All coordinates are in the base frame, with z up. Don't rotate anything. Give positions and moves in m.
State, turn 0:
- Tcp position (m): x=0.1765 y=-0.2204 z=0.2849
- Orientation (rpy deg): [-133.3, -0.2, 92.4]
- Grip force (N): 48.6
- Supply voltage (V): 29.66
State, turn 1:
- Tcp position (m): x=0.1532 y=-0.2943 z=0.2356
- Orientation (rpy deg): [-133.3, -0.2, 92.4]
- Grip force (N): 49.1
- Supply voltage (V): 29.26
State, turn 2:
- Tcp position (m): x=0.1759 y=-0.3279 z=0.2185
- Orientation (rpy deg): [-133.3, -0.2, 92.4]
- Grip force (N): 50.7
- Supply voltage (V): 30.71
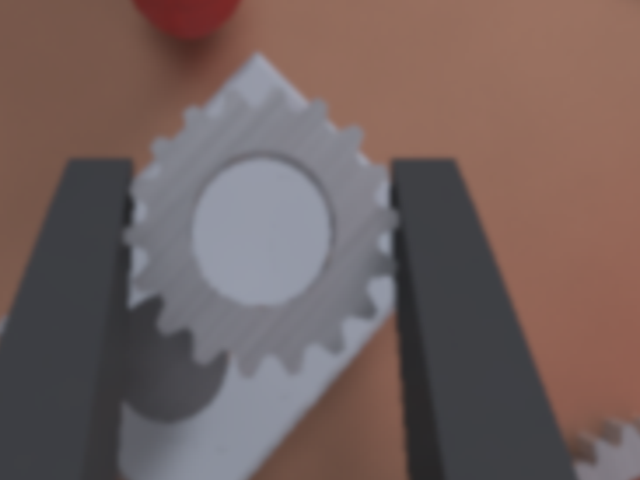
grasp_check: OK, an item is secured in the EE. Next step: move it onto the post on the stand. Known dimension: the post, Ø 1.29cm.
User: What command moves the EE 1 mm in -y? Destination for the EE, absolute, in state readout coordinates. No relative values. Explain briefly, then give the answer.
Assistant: Now at x=0.1759 y=-0.3279 z=0.2185
Move by x=0.0000 y=-0.0010 z=0.0000
x: 0.1759 + 0.0000 = 0.1759
y: -0.3279 - 0.0010 = -0.3289
z: 0.2185 + 0.0000 = 0.2185
Answer: x=0.1759 y=-0.3289 z=0.2185
